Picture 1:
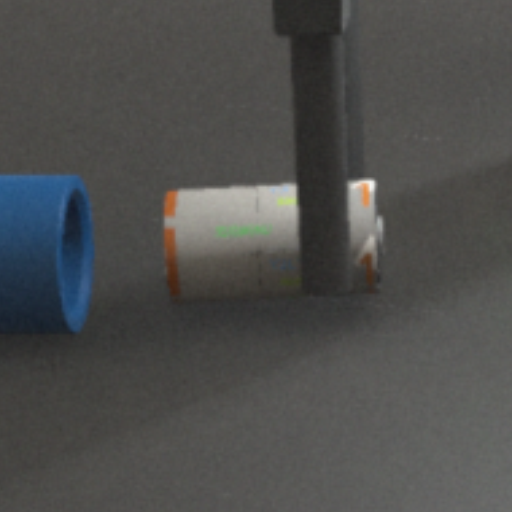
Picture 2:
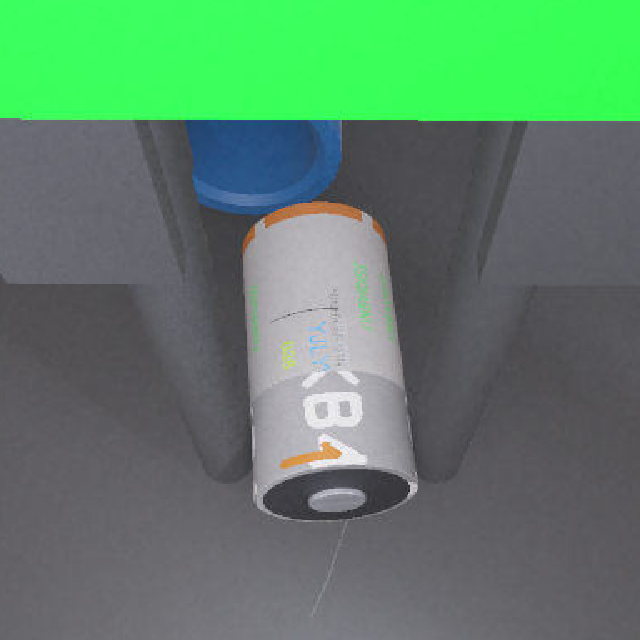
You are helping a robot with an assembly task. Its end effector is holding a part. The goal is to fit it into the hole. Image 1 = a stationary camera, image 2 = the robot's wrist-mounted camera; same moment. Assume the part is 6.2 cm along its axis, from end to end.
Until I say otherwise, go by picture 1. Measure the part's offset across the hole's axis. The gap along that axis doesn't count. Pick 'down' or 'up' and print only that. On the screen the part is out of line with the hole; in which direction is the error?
up

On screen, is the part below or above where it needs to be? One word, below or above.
above

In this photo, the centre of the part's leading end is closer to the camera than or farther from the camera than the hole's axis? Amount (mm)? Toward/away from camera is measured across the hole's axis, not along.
17 mm farther

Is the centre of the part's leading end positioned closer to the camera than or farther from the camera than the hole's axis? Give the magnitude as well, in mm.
17 mm farther

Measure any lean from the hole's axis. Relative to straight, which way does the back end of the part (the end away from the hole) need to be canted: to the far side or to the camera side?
Camera side

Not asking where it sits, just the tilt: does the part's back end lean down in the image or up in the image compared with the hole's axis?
up

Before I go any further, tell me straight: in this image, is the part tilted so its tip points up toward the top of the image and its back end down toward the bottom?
No
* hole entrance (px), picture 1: [76, 254]
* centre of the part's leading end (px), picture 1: [170, 247]
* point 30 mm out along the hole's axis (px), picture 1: [180, 254]
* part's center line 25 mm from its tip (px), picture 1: [255, 242]
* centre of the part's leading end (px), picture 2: [314, 249]
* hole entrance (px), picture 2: [245, 155]
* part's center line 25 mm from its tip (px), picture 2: [322, 342]
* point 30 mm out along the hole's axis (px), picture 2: [240, 261]
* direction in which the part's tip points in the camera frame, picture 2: [-0.09, -0.92, 0.39]
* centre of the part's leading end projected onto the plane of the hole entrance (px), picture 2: [315, 165]
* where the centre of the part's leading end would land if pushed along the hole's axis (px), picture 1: [89, 247]

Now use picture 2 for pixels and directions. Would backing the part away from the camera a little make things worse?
Yes

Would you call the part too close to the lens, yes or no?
No
